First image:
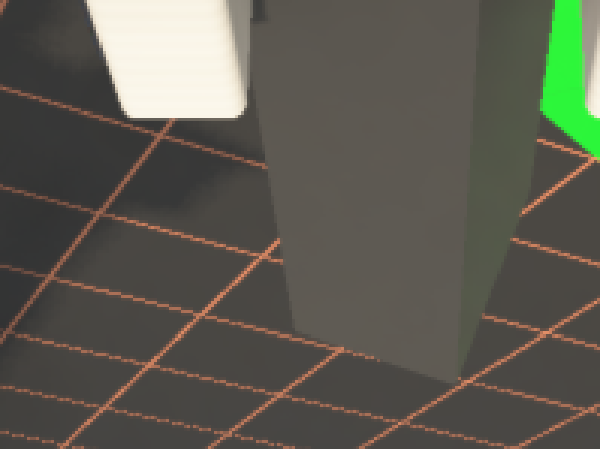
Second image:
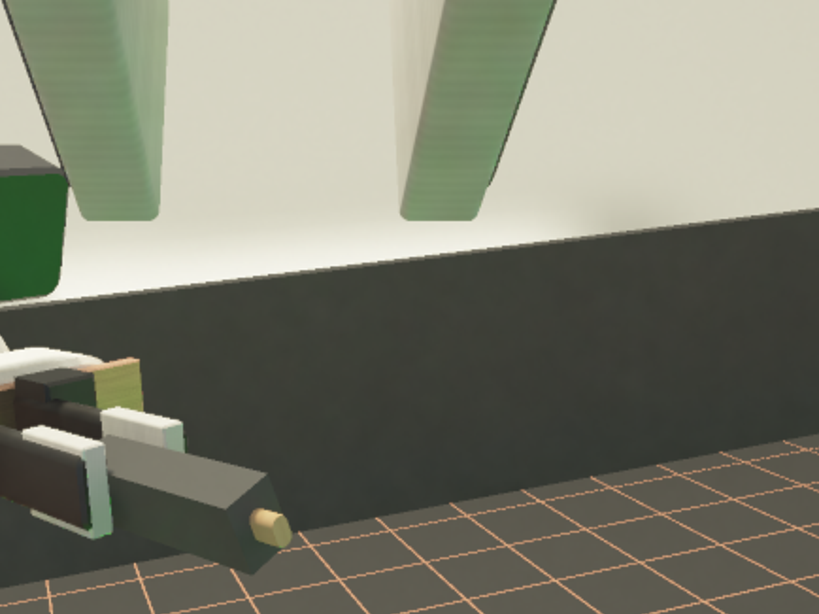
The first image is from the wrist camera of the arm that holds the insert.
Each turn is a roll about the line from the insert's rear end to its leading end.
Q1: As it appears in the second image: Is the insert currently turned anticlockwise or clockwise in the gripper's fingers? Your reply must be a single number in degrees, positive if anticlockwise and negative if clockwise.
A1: 19.8
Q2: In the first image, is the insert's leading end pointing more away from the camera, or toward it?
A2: away
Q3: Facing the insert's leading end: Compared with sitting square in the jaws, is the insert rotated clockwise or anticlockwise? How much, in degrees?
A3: 19.8 deg anticlockwise
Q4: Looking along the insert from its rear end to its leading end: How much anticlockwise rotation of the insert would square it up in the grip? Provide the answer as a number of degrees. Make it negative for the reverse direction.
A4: 19.8
